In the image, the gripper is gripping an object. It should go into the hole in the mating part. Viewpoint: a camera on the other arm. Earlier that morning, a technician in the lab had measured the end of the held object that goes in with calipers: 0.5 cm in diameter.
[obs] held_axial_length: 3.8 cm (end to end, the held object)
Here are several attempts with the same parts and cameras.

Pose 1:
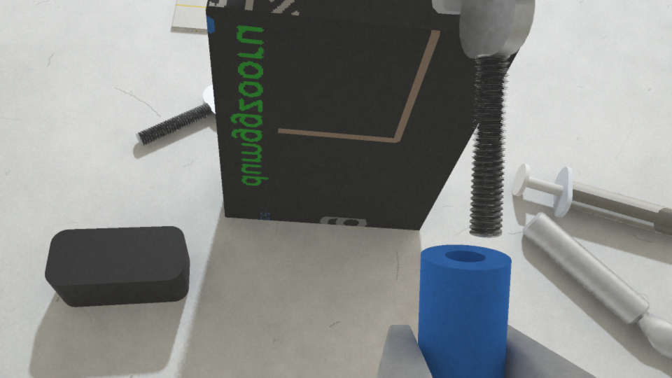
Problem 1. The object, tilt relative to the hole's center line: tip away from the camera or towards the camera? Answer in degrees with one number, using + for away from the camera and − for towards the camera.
-1
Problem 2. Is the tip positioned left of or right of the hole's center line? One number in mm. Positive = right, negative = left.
2.6
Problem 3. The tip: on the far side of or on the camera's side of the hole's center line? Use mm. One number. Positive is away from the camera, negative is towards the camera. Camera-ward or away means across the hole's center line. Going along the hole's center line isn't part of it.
9.7
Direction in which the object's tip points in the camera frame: [0.00, 0.99, 0.15]
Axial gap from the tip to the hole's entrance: 0.9 mm

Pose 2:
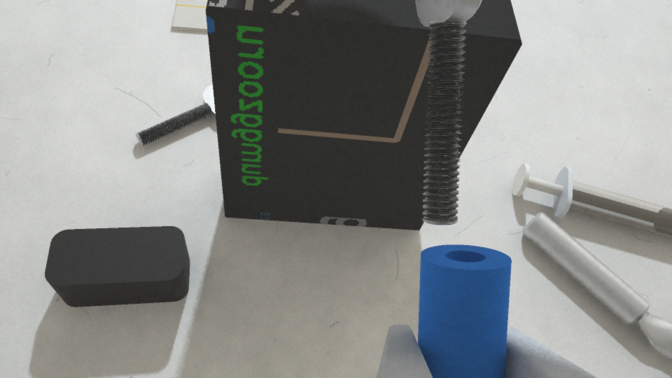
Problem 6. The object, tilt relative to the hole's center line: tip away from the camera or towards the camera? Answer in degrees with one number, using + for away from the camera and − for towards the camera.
0
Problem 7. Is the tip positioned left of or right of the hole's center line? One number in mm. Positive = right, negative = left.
-3.6
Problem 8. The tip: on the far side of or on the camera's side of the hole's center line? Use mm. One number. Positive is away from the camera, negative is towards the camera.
1.1
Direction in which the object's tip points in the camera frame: [-0.01, 0.99, 0.16]
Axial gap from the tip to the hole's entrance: 4.4 mm

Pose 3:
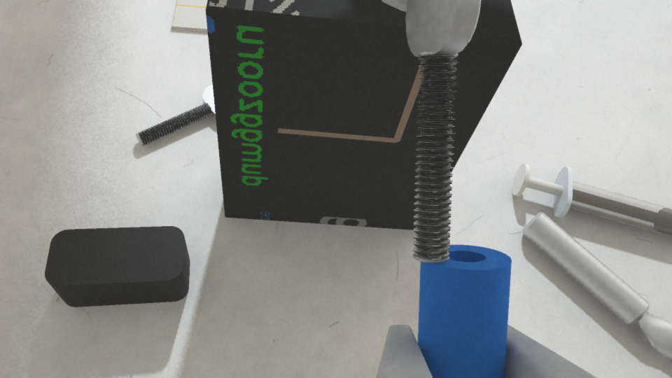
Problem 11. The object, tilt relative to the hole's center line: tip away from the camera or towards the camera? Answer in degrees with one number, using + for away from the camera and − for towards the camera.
0
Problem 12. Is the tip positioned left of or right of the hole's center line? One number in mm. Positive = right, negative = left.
-4.5
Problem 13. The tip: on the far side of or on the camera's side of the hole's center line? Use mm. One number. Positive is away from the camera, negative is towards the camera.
-2.6
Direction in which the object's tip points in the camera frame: [-0.01, 0.99, 0.16]
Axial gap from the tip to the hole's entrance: 0.2 mm

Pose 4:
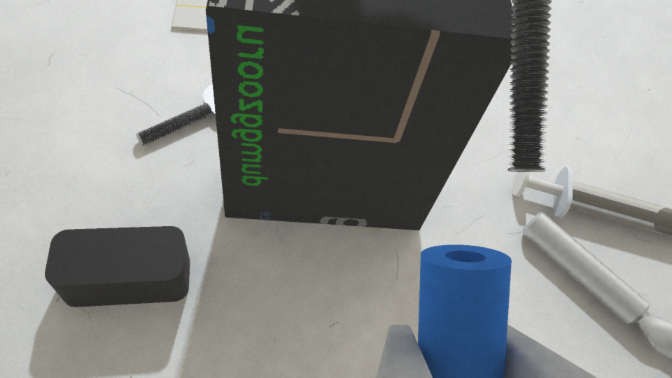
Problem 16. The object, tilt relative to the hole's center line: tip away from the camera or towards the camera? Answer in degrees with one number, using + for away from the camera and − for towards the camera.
-5
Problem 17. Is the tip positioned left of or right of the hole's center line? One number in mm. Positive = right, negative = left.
7.2
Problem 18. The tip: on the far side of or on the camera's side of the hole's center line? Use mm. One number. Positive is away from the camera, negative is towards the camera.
2.4
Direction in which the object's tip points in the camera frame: [0.00, 1.00, 0.07]
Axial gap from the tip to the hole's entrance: 11.6 mm

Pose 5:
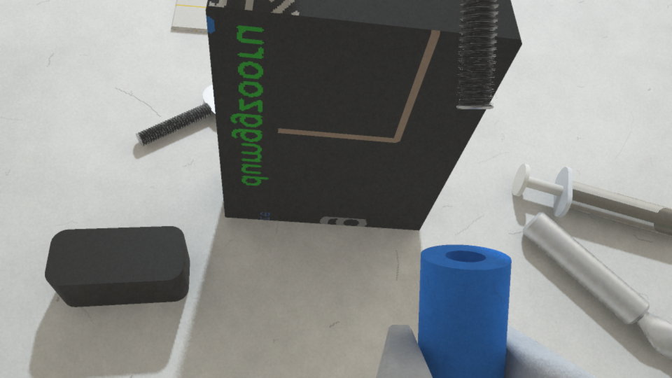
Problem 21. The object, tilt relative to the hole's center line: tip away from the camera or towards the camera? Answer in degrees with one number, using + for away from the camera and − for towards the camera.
1
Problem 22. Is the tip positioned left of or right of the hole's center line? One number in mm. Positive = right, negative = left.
0.3
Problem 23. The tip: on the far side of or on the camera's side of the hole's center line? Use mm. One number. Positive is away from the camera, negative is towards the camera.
1.3
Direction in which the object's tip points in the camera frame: [0.00, 0.98, 0.18]
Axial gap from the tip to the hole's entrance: 19.8 mm

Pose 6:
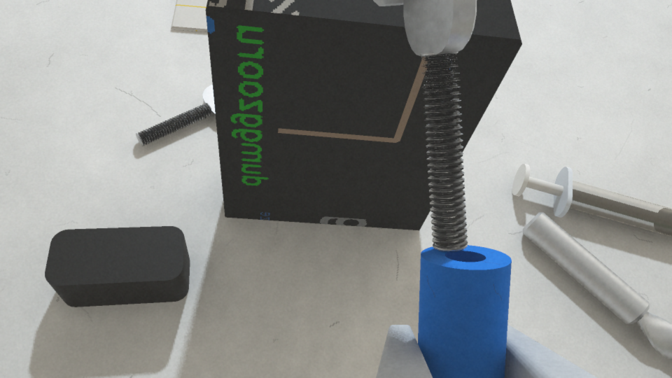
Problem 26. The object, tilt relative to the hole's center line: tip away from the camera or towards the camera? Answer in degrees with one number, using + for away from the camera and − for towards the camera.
5
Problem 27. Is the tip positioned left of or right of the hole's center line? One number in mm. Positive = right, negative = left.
-2.1
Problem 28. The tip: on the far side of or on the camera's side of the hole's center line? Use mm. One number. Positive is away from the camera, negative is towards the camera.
1.9
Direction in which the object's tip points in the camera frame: [0.10, 0.97, 0.22]
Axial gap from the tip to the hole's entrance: 0.7 mm

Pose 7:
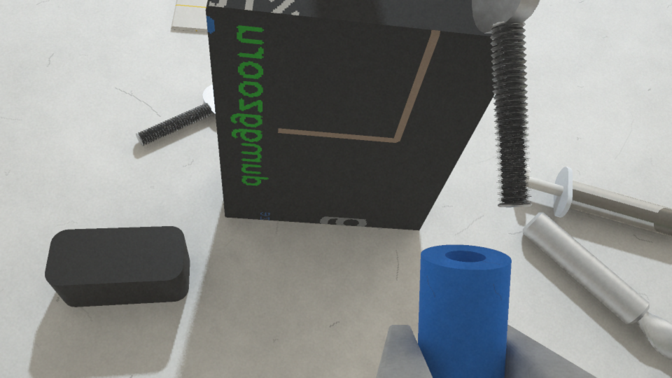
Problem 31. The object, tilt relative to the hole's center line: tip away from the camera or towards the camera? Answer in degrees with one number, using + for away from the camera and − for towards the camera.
-7
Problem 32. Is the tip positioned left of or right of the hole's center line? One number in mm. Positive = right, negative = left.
6.3
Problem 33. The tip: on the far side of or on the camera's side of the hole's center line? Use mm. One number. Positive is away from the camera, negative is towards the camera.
8.9
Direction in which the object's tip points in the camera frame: [0.05, 1.00, 0.02]
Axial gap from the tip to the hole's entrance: 5.6 mm

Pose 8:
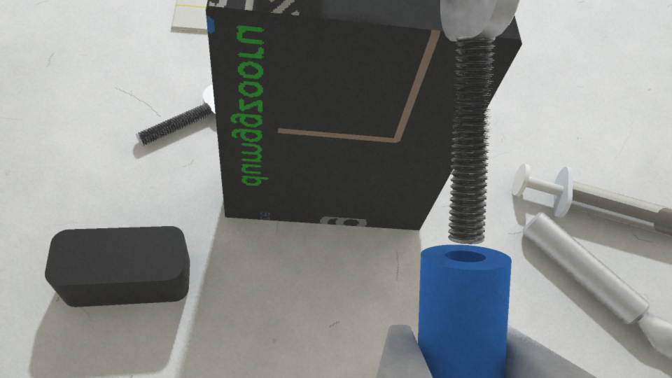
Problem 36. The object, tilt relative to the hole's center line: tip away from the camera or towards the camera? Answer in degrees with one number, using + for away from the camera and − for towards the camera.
0
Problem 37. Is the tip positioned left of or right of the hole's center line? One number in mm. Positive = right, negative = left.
0.0
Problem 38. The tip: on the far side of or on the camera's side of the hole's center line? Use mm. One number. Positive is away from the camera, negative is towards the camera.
0.0
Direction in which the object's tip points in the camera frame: [-0.01, 0.99, 0.16]
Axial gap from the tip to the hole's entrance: 2.3 mm
